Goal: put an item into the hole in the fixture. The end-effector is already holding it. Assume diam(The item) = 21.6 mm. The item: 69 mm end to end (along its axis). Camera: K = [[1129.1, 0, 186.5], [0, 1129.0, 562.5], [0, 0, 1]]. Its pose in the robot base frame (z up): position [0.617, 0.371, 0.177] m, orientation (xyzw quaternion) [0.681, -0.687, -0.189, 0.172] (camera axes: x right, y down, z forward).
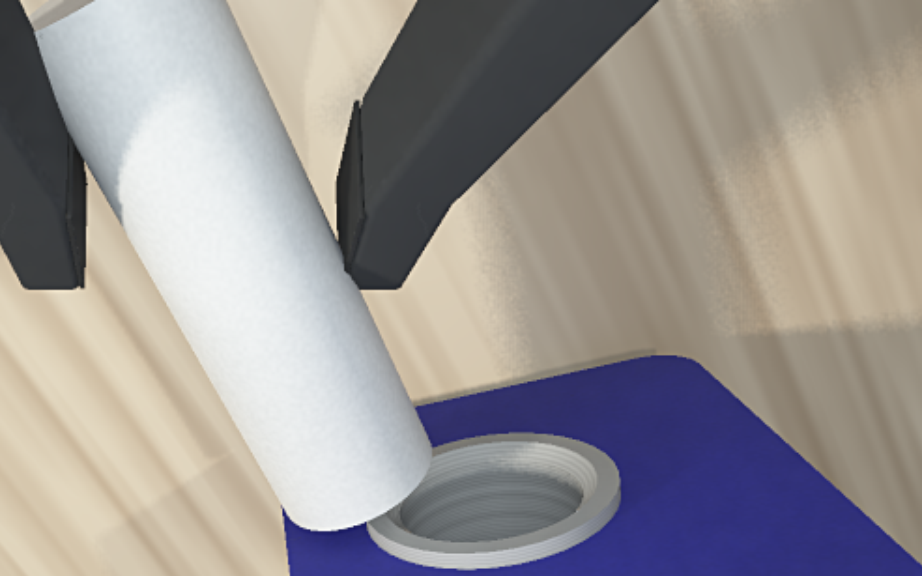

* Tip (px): [356, 476]
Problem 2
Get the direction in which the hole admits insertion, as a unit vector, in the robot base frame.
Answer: [-0.97, -0.23, 0.00]
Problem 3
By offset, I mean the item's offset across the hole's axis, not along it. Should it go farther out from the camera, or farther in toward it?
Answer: Farther in toward the camera, 4 mm.
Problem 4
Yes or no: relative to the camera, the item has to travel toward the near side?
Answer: Yes
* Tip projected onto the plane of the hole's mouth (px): [360, 495]
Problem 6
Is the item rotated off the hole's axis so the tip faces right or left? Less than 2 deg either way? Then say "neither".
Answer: Right
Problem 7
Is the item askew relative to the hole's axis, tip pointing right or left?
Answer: Right
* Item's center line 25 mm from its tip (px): [279, 327]
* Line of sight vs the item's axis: 57 deg
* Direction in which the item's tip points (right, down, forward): [0.47, 0.71, 0.53]
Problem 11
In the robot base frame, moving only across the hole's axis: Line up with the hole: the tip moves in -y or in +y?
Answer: -y
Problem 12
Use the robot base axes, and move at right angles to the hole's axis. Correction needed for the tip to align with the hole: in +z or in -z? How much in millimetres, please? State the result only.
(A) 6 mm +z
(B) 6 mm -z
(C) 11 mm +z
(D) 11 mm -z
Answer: A
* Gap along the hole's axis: 3 mm
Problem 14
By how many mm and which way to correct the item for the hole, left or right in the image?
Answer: 17 mm right
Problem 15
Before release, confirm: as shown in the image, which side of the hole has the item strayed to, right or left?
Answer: Left
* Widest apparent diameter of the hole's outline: 186 px
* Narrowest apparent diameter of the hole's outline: 84 px
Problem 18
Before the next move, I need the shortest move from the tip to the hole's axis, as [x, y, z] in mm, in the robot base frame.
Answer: [3.7, -15.9, 5.5]
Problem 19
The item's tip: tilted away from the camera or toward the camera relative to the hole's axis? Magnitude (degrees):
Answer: 9 deg away
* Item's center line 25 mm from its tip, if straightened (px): [323, 302]
